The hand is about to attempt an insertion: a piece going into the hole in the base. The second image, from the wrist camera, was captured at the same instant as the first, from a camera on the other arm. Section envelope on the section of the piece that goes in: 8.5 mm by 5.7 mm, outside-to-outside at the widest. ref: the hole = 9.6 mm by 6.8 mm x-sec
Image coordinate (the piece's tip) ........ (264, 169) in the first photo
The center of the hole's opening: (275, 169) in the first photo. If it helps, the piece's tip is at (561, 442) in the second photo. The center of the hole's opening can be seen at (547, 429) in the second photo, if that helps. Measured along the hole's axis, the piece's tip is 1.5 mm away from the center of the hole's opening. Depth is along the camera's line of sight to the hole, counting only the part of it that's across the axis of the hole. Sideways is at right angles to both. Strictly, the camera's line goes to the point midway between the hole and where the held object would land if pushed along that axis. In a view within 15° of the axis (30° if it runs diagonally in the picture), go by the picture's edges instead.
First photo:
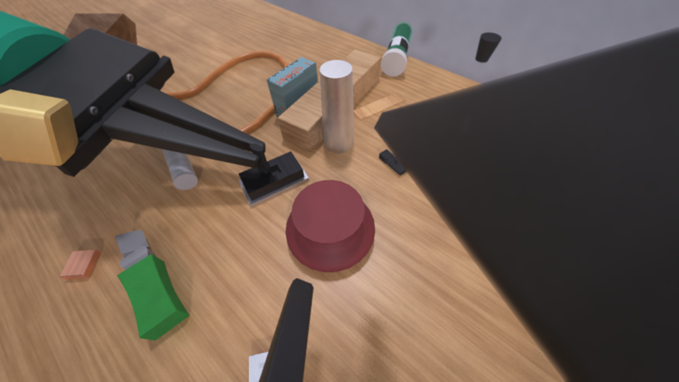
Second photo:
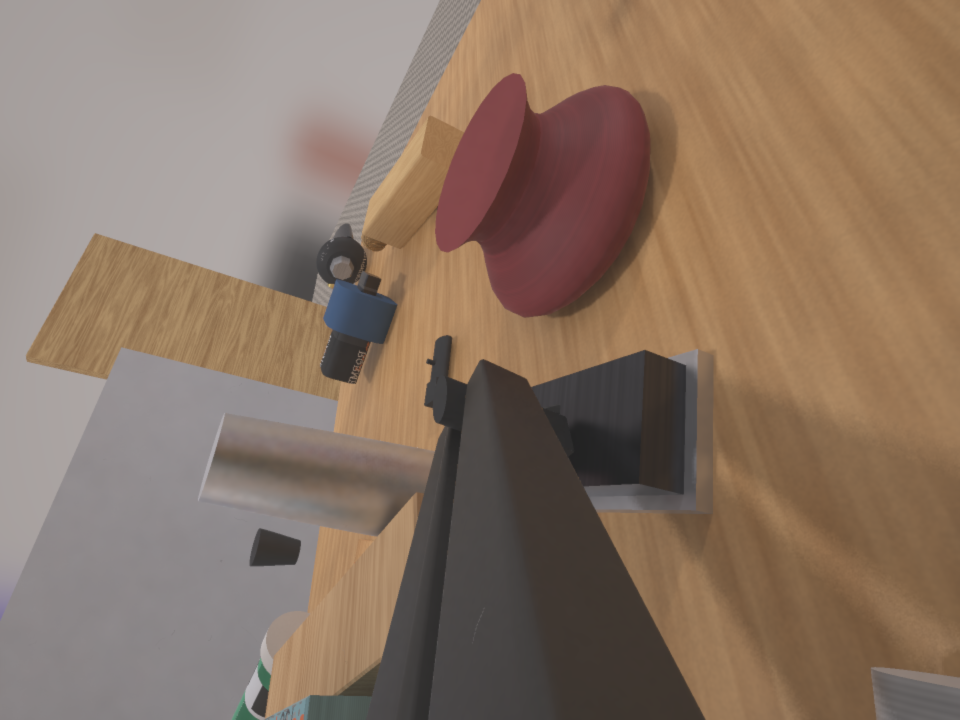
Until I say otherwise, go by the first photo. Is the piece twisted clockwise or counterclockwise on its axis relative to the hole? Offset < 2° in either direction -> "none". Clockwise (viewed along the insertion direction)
counterclockwise

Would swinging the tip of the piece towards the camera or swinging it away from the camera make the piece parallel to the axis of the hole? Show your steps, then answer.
If it were straight, the piece would be seen about 43° from end-on
It's seen about 38° from end-on
Its back end leans 43 - 38 = 5° towards the camera, so its tip points away from the camera
Final answer: towards

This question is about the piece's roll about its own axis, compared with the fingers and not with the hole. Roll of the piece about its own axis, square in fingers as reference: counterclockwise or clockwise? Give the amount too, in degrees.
16° clockwise
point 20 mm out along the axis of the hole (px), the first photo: (268, 152)
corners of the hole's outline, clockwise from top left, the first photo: (268, 167), (276, 164), (281, 172), (273, 175)
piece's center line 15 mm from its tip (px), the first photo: (259, 157)
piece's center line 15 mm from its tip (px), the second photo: (493, 417)
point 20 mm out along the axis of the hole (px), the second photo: (460, 405)
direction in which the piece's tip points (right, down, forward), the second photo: [0.86, 0.35, 0.38]
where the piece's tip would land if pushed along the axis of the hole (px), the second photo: (568, 444)
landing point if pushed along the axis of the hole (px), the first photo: (264, 170)
